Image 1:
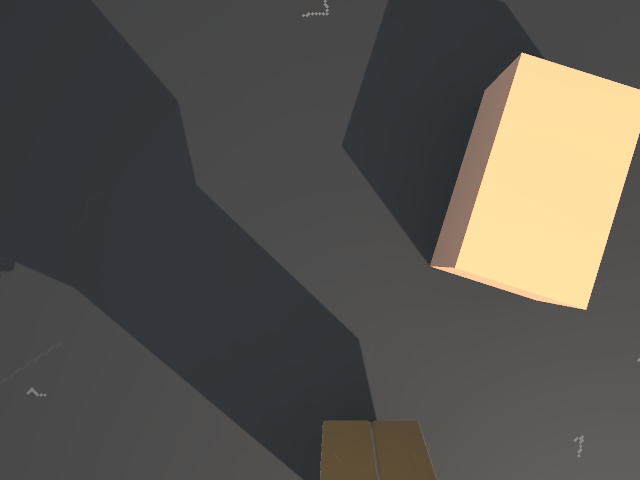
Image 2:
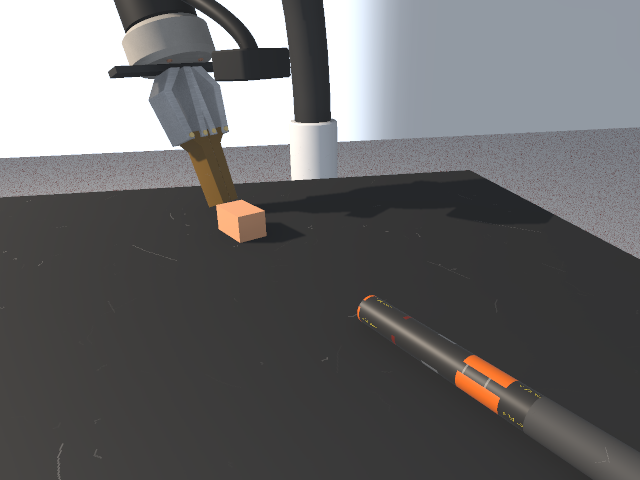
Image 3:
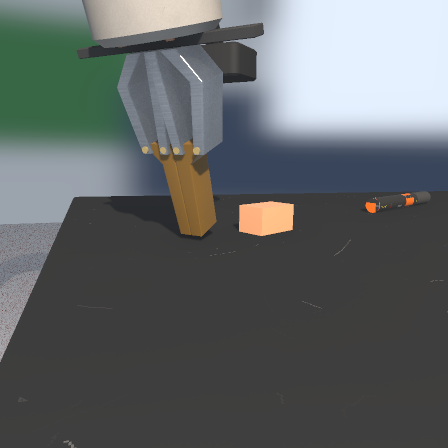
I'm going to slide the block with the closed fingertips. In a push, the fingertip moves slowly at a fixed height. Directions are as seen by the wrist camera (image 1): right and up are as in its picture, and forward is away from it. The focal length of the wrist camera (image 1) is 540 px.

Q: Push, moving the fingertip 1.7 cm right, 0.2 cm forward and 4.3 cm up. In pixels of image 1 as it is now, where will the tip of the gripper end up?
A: (453, 249)

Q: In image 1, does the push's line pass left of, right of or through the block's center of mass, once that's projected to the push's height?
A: Left of it

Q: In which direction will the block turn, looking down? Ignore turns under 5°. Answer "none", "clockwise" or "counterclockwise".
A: clockwise

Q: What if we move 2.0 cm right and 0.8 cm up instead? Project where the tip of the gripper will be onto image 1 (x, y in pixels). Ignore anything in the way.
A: (468, 427)
